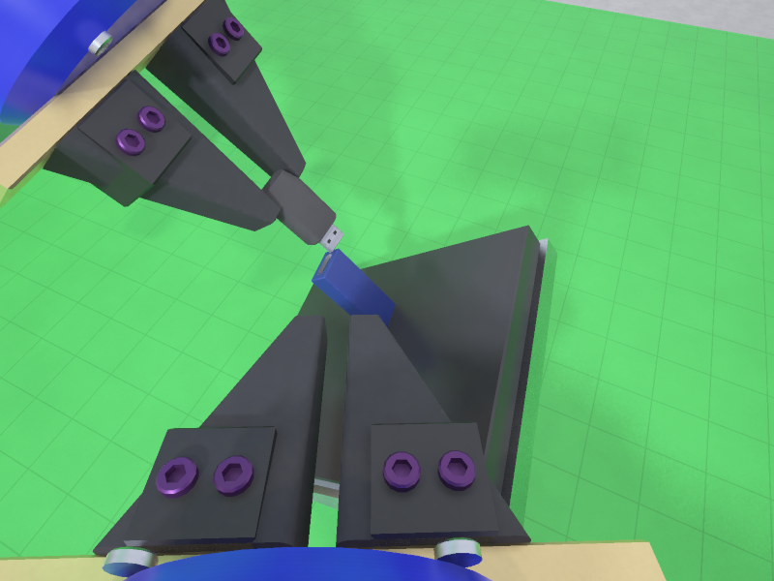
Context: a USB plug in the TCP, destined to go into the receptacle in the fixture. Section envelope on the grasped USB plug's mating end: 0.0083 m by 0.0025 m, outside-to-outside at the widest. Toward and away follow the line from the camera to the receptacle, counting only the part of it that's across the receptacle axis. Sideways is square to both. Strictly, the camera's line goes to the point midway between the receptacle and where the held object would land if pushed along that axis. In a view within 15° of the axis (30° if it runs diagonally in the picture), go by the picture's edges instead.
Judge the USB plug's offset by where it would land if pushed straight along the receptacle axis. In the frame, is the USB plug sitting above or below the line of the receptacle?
Above
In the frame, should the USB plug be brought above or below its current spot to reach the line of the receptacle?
Below
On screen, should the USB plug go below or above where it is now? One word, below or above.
below
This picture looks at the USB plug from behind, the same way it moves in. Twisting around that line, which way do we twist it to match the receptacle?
Counterclockwise.
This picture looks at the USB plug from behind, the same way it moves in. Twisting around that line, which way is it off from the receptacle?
Clockwise.
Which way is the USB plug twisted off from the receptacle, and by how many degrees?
Clockwise, 19°
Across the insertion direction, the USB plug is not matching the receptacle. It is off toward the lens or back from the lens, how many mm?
Back from the lens, 3.9 mm.
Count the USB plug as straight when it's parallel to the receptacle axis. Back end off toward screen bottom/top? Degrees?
Toward screen bottom, 2°
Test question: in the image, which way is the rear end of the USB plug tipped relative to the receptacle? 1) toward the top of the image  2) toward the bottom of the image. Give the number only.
2
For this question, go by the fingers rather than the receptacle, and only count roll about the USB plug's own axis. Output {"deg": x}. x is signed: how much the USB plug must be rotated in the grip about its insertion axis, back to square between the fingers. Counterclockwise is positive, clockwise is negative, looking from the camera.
{"deg": 19}
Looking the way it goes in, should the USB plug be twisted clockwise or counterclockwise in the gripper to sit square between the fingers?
It should be twisted counterclockwise in the gripper.
